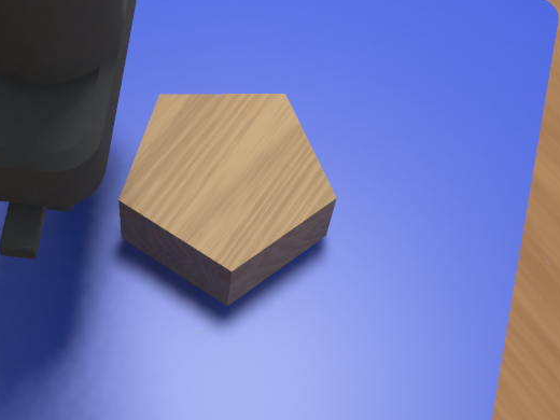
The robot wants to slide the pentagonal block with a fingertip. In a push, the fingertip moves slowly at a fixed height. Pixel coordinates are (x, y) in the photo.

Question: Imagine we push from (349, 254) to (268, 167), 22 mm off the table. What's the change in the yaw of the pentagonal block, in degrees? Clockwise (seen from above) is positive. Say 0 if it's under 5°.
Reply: -34
